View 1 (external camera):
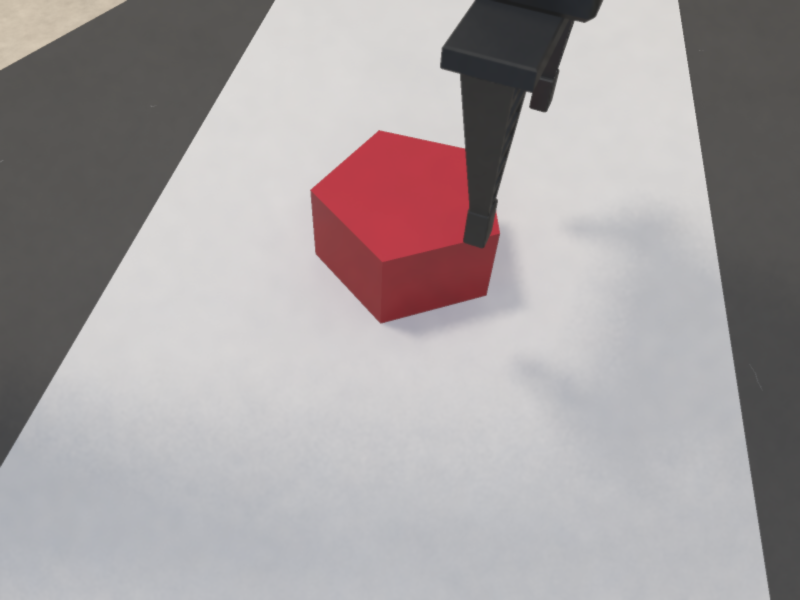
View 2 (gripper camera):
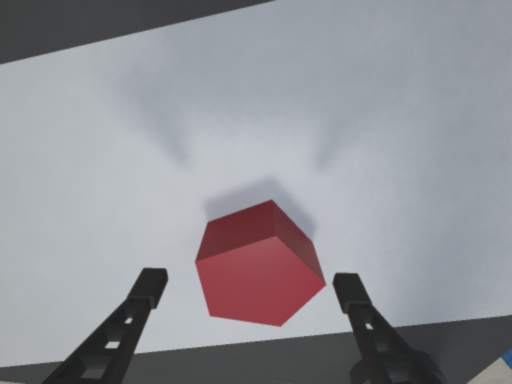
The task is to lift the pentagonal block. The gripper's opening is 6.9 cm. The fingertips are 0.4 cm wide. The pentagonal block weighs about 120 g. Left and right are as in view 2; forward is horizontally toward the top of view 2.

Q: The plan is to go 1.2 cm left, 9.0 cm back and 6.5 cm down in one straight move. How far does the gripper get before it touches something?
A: About 4.0 cm
